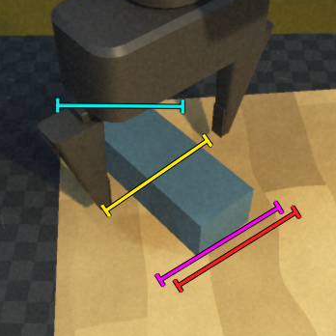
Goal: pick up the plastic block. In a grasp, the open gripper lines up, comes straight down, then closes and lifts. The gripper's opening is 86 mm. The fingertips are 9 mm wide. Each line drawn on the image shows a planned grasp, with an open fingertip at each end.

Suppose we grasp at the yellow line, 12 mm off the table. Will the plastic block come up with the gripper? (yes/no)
yes
